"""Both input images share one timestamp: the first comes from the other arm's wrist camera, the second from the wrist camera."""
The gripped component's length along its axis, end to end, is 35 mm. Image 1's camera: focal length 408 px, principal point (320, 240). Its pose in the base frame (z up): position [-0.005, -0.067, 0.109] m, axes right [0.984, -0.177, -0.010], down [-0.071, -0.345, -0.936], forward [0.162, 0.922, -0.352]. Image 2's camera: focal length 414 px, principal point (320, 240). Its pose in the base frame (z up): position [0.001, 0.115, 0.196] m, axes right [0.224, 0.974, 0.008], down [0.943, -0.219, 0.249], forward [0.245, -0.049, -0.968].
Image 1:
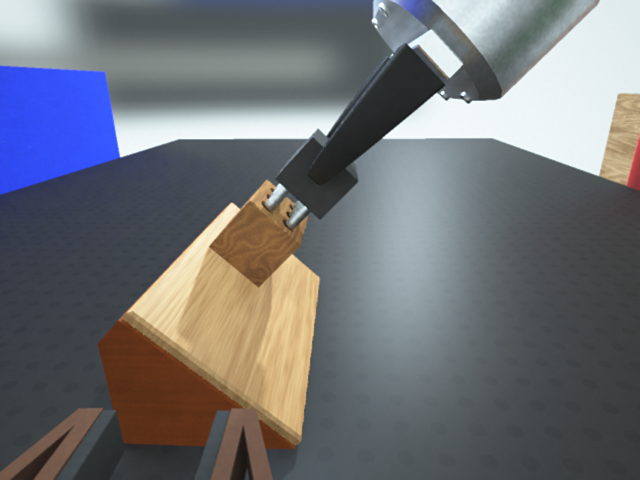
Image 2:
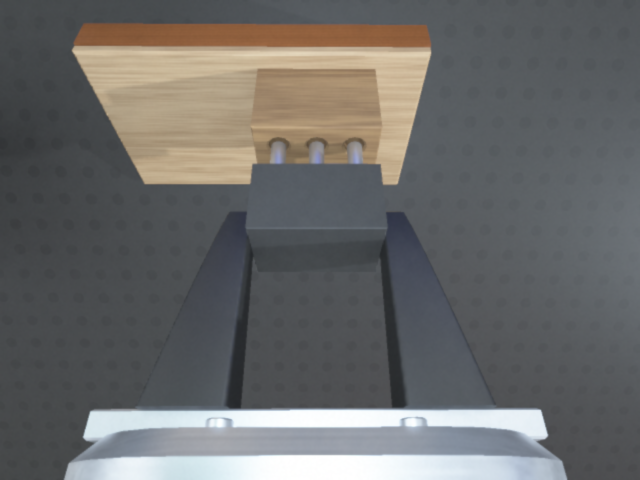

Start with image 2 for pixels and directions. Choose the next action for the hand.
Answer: It's lined up and straight, so slide it straight in.
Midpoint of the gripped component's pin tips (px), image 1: (283, 208)
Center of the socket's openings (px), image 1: (282, 209)
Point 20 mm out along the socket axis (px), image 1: (312, 177)
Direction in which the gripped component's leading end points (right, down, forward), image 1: [-0.68, 0.67, 0.29]
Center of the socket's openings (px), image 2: (316, 159)
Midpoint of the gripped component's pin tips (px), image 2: (316, 159)
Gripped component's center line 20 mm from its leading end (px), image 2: (316, 209)
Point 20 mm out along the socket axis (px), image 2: (316, 208)
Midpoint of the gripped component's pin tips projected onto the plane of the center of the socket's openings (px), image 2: (316, 159)
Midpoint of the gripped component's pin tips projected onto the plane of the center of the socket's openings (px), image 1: (282, 209)
